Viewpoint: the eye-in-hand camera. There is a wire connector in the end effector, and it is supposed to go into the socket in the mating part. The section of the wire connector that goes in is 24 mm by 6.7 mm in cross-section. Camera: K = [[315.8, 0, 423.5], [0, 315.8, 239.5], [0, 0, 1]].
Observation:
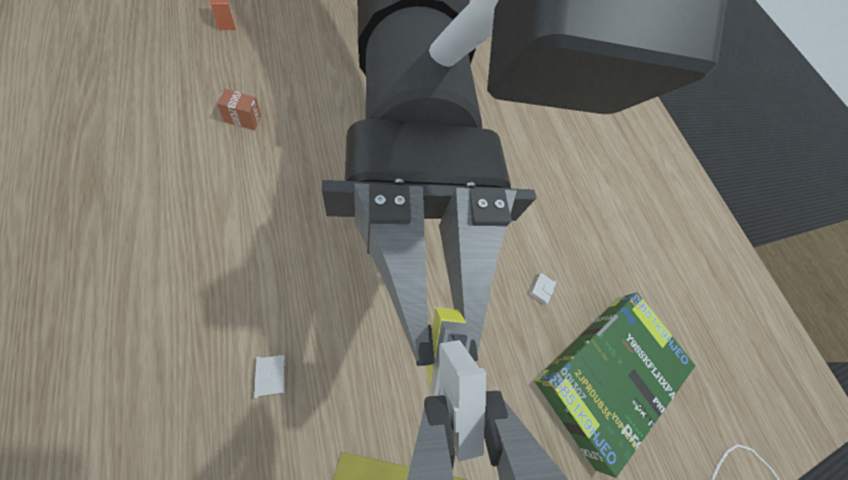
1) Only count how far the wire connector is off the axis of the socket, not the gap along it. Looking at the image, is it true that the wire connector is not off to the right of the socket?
Yes
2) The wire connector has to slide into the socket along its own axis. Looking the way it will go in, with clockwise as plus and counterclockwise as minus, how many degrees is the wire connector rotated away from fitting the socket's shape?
-11°
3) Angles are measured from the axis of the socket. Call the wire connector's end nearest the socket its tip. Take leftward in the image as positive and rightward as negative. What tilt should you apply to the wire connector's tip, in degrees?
-6°
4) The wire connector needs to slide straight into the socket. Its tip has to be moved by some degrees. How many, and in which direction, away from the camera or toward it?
7 degrees, away from the camera.
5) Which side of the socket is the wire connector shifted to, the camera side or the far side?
The camera side, 5.8 mm.
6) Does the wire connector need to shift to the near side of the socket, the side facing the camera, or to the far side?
far
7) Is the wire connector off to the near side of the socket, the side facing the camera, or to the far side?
near
